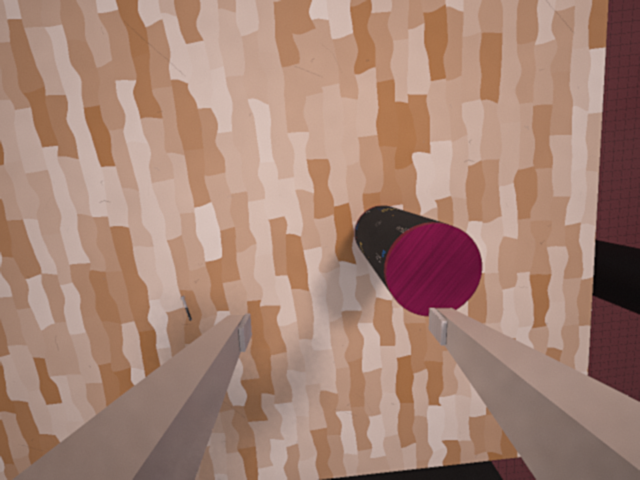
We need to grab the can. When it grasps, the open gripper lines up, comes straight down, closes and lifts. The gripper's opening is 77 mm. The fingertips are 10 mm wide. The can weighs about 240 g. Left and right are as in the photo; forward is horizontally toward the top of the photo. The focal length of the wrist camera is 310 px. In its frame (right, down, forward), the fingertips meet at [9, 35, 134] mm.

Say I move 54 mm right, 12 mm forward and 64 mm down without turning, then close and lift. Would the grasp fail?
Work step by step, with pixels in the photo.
Open fingertips: [355, 260] and [476, 256]
Their height above the table: 107 mm
Way in: clear.
The fingers overlap it by 27 mm from their tips.
Width at the pads: 52 mm
Once gripped, the pads press on it head-on.
Weight: about 240 g
Center of mass: [400, 246], 1 mm horizontally from the middle of where it's gripped
The pads can hold that.
Answer: No
